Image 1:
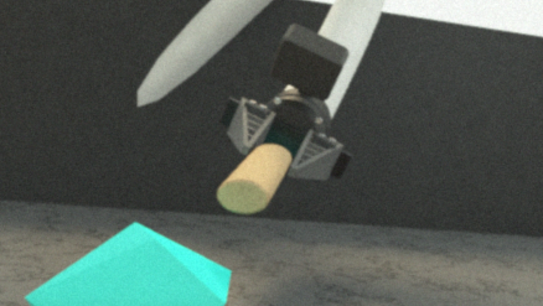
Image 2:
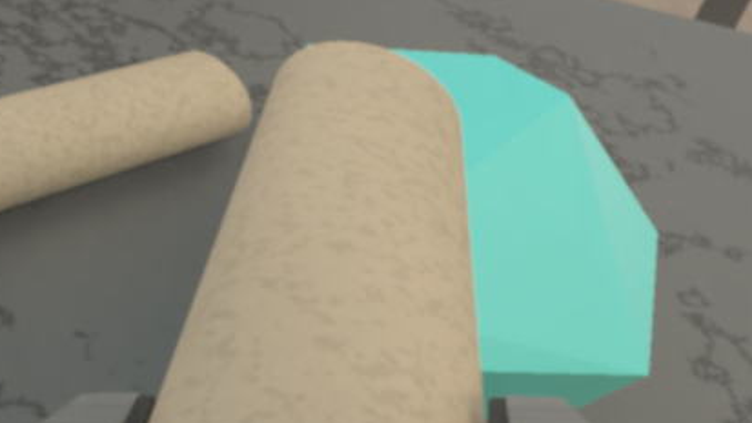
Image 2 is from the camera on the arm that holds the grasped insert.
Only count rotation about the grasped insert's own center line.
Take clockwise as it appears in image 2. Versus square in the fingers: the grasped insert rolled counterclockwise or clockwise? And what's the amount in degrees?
clockwise, 20 deg

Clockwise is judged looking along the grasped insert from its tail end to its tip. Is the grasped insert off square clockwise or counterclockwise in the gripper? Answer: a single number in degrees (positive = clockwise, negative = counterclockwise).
20

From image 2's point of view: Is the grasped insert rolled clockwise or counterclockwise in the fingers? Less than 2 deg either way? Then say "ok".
clockwise
